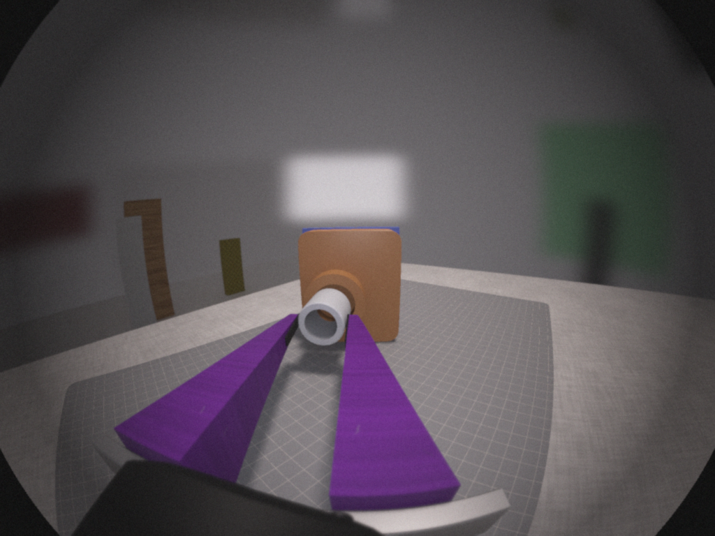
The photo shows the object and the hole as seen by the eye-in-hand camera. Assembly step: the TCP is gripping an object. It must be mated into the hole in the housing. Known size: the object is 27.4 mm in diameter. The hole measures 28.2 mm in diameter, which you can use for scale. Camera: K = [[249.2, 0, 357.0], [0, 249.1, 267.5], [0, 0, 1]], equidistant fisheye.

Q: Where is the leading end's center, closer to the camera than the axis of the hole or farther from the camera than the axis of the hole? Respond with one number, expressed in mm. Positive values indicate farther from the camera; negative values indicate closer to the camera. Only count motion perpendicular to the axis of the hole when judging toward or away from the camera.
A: 2.5
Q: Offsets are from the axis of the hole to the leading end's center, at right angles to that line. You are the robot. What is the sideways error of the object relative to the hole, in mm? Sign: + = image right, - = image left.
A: -1.6 mm
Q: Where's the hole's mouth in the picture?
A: (334, 304)
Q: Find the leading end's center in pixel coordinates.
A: (330, 308)
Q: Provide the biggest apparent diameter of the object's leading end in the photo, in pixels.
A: 41
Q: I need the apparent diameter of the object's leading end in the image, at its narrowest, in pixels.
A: 37
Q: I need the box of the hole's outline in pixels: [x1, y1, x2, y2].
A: [313, 284, 355, 323]
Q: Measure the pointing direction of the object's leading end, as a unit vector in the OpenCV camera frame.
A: [0.10, -0.20, 0.98]
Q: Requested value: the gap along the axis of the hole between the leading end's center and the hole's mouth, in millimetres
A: 2.4
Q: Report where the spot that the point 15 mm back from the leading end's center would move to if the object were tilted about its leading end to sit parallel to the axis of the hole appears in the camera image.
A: (327, 317)
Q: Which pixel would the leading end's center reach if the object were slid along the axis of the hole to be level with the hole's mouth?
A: (330, 307)
